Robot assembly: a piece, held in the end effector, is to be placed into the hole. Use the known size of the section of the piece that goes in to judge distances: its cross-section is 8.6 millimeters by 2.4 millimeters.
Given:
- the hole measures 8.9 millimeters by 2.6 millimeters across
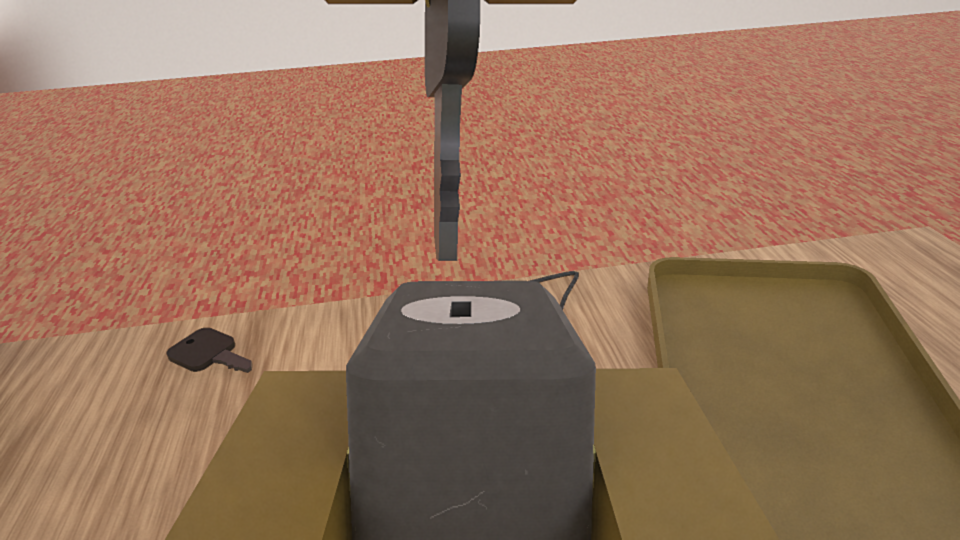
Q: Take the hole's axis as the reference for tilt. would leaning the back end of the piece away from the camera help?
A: no
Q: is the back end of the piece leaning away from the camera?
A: yes
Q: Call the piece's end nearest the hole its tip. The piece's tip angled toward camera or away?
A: toward
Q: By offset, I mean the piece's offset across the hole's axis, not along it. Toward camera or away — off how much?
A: 2.9 mm away from the camera.
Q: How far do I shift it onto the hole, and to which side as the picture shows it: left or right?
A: 1.7 mm to the right
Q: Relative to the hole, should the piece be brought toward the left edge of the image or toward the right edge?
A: It should be brought toward the right edge.
